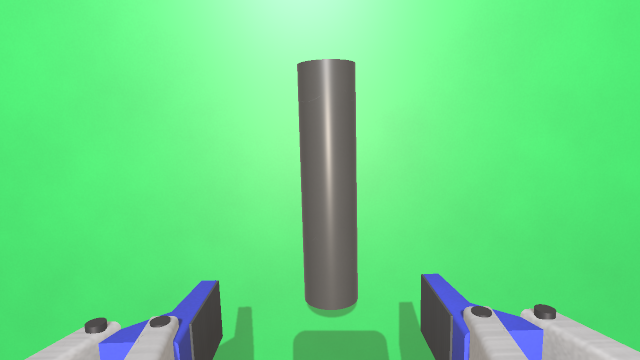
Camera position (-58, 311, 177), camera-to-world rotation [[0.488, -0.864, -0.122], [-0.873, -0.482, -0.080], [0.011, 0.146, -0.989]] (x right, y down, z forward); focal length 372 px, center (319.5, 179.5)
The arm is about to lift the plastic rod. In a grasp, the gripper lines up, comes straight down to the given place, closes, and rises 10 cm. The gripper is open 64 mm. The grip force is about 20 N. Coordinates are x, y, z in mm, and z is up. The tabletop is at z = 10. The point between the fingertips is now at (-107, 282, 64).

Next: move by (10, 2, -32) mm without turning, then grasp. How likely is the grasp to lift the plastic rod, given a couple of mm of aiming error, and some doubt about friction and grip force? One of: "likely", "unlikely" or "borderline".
unlikely

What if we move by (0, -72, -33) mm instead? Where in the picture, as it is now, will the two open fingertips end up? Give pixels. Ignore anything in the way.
(392, 347) and (542, 342)

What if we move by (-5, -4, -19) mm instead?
(236, 299) and (406, 294)

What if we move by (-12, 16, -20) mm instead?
(182, 287) and (352, 282)

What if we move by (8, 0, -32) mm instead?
(250, 253) and (409, 248)

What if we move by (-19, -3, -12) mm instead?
(213, 339) and (390, 333)
